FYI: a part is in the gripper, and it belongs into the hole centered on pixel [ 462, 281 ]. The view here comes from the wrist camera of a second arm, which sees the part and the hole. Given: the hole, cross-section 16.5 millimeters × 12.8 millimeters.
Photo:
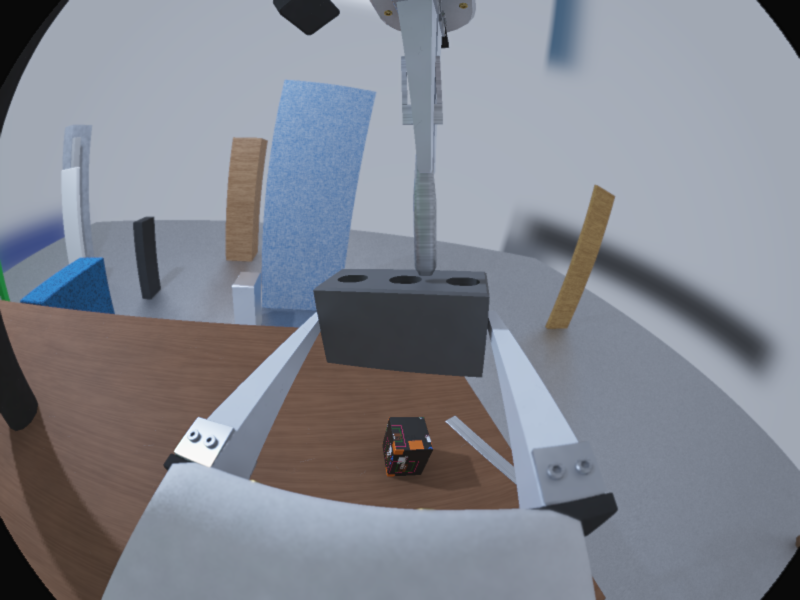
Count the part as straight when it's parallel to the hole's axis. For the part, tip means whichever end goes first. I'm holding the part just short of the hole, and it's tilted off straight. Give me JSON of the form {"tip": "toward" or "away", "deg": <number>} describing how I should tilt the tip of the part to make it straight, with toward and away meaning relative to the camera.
{"tip": "away", "deg": 3}

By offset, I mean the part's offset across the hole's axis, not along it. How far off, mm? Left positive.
18 mm
